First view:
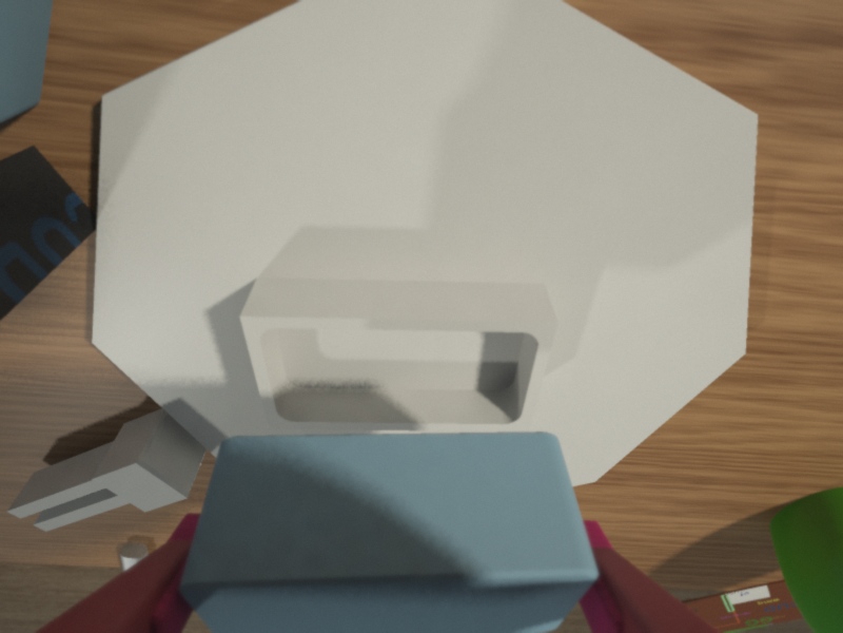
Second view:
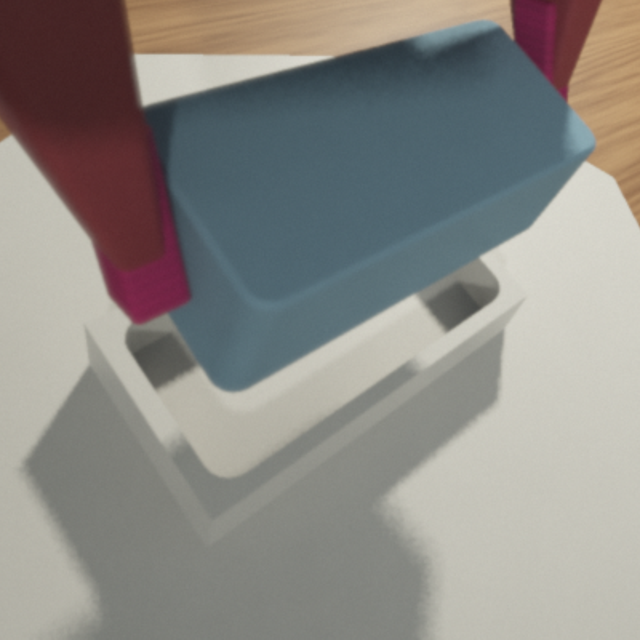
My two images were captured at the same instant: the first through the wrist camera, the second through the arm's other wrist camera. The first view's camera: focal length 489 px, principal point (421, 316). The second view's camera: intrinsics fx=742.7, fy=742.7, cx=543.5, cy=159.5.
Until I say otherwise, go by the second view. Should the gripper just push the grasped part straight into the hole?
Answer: Not yet. Swing the grasped part's tail end 5° to the left, pivoting on its leading end. Move the grasped part 1 mm to the right. Then guide it straight in.
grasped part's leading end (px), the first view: (392, 474)
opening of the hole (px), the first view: (400, 380)
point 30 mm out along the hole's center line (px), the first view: (396, 499)
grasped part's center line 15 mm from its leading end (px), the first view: (393, 556)
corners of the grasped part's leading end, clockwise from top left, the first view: (221, 436), (557, 431), (526, 504), (251, 511)
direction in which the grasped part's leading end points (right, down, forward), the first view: [-0.05, -0.68, 0.73]
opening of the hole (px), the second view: (335, 307)
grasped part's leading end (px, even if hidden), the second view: (356, 223)
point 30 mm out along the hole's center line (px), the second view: (370, 209)
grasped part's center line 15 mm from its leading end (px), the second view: (385, 166)
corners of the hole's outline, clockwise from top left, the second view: (113, 328), (413, 182), (508, 291), (220, 490)
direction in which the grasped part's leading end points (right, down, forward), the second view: [-0.44, 0.59, 0.68]
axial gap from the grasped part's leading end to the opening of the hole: 26 mm
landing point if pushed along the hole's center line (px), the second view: (328, 305)
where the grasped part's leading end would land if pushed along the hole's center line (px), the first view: (396, 377)
